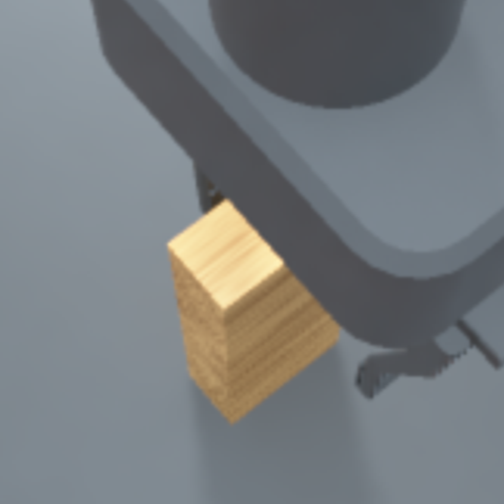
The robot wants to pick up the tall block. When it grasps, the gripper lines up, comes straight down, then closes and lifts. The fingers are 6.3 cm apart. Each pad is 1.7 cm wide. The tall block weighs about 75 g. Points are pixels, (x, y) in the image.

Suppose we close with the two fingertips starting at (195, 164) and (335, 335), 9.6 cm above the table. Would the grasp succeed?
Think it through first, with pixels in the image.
Way in: clear.
The fingers overlap it by 1.9 cm from their tips.
Width at the pads: 2.3 cm
Once gripped, the pads press on it head-on.
Weight: about 75 g
Center of mass: (265, 300), 0.0 cm horizontally from the middle of where it's gripped
The pads can hold that.
Answer: Yes
